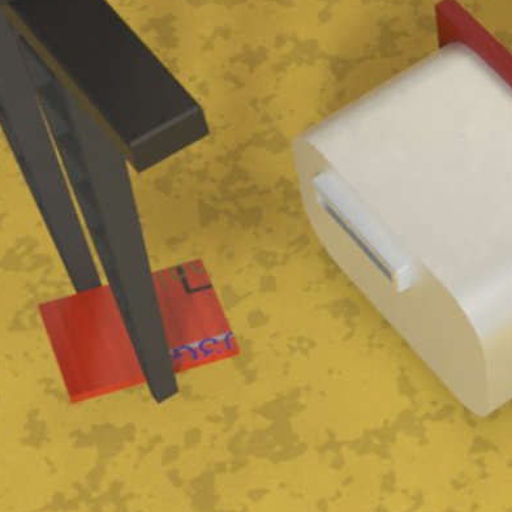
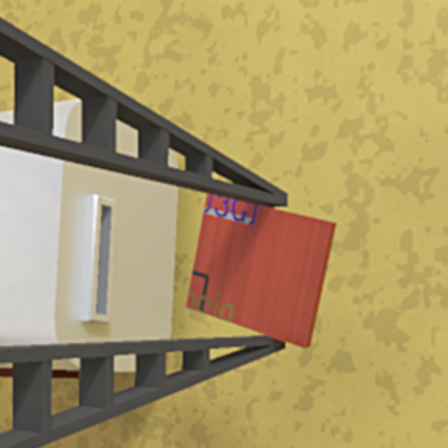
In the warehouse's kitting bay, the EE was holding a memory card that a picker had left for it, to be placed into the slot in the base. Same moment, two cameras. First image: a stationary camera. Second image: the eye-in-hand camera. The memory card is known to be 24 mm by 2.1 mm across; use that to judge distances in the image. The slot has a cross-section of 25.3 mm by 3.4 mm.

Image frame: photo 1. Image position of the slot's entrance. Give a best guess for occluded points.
(353, 236)
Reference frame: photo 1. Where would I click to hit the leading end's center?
(220, 305)
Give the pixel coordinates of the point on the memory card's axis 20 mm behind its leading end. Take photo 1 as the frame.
(117, 335)
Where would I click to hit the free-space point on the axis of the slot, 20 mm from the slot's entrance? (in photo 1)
(268, 290)
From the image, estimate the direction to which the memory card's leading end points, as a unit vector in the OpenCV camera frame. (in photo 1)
[0.93, -0.27, 0.23]
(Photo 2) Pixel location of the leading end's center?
(198, 250)
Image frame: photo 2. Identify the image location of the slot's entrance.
(103, 259)
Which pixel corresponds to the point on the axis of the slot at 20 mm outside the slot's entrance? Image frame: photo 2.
(173, 256)
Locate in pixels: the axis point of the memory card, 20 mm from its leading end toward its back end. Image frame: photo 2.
(271, 271)
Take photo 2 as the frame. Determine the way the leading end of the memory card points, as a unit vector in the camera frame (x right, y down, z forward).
[-0.81, -0.26, 0.52]
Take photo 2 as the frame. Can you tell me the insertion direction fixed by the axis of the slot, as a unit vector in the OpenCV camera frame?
[-0.90, -0.01, 0.43]
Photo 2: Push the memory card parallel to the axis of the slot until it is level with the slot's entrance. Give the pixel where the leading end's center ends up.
(90, 256)
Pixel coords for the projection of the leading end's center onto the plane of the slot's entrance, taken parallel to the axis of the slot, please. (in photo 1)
(351, 223)
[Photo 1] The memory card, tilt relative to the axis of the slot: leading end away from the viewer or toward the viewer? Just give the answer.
toward
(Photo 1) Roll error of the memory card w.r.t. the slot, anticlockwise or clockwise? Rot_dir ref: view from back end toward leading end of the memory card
anticlockwise
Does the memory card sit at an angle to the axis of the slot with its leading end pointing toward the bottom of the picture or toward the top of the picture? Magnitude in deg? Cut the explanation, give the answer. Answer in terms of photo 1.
16 degrees down
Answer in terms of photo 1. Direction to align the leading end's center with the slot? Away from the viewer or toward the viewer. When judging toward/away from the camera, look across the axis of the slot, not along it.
away
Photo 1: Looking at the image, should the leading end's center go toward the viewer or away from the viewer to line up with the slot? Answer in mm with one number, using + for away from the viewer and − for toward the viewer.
3.6
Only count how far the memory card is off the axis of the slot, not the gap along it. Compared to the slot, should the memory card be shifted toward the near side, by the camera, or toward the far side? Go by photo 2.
Toward the far side, 4.2 mm.
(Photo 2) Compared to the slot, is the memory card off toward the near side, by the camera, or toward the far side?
Toward the near side, 4.2 mm.
